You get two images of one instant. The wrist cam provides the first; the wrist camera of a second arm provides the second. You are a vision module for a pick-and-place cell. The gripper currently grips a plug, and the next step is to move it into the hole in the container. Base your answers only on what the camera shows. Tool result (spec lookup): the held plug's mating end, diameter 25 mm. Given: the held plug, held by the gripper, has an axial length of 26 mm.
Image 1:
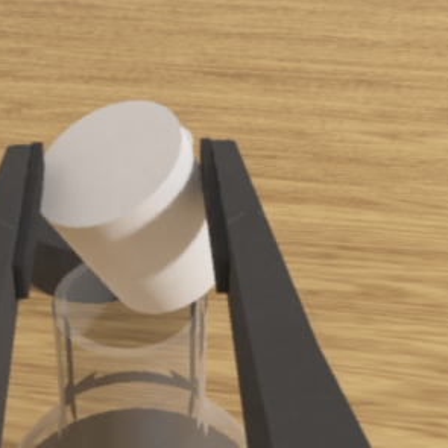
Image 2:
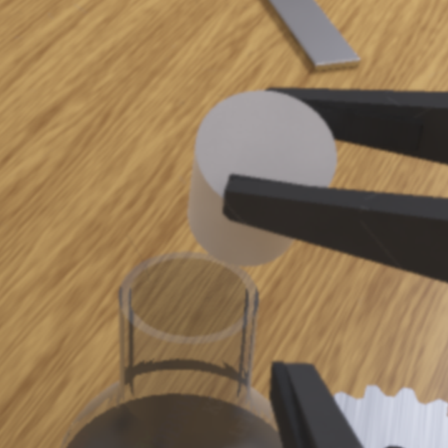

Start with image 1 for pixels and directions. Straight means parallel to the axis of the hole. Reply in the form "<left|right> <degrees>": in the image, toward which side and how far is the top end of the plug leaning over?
left 23
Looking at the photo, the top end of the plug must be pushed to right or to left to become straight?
right
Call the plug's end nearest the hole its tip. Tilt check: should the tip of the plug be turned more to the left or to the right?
left
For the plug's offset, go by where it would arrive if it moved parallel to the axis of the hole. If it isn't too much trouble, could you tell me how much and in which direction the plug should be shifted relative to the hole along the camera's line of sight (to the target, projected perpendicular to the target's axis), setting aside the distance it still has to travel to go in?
9 mm away from the camera
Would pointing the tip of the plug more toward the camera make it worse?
No
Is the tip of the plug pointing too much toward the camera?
No
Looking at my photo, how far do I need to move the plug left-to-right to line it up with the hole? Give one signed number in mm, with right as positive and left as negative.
-8 mm
